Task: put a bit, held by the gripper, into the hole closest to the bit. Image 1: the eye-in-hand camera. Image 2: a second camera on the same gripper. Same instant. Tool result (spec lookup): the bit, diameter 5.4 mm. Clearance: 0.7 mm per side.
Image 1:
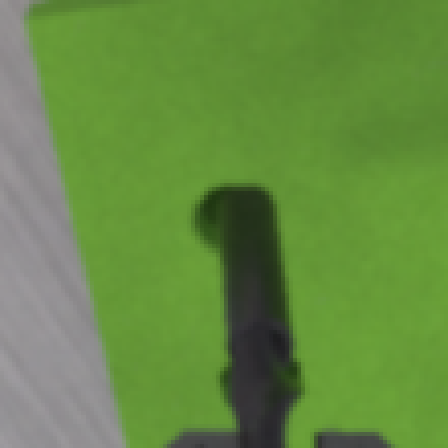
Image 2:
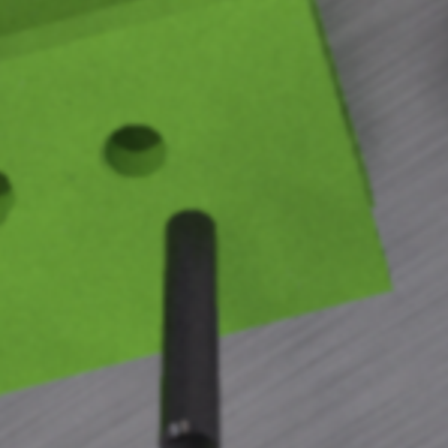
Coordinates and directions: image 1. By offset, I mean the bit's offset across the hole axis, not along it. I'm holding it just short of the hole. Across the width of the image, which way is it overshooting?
To the right.
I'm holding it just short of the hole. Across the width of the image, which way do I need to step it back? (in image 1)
To the left.
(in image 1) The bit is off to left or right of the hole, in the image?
Right
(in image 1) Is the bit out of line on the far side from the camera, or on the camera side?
On the camera side, 5.8 mm.
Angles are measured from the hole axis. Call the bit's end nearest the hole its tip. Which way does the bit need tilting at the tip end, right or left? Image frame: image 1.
Right
